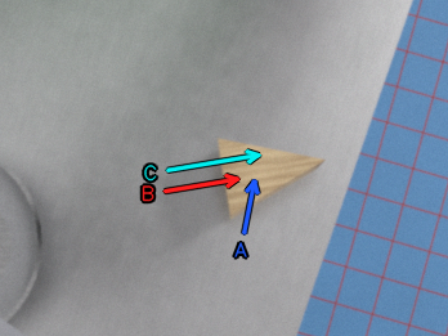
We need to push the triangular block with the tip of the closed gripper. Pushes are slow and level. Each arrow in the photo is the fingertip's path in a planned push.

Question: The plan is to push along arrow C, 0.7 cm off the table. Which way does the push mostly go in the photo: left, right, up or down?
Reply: right

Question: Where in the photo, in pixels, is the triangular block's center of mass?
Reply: (256, 175)

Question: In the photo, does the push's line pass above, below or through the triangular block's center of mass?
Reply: Above it

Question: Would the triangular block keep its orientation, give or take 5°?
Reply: No.
